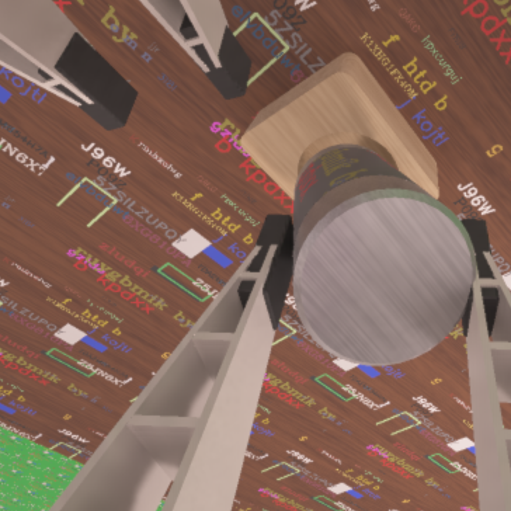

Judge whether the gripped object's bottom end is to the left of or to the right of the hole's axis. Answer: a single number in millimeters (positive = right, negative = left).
0.7
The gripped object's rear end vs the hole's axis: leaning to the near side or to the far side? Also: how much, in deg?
near side, 25°
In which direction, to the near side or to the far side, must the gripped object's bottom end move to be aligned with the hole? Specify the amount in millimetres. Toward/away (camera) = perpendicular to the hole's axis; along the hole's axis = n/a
near side, 2.7 mm
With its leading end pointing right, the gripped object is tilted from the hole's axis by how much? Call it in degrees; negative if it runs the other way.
-9
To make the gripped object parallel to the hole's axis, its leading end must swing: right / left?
right
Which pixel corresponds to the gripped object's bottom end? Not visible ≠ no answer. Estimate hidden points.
(346, 194)
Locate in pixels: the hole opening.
(348, 177)
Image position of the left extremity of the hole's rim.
(297, 166)
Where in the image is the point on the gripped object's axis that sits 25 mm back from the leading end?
(352, 206)
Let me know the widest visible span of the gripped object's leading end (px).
95 px
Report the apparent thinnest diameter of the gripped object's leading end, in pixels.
90 px
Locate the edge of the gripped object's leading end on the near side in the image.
(353, 147)
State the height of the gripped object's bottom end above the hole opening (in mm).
11.0 mm
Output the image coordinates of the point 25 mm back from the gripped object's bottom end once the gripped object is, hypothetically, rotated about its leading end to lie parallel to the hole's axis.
(339, 225)
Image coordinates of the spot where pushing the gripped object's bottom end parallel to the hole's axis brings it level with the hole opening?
(348, 181)
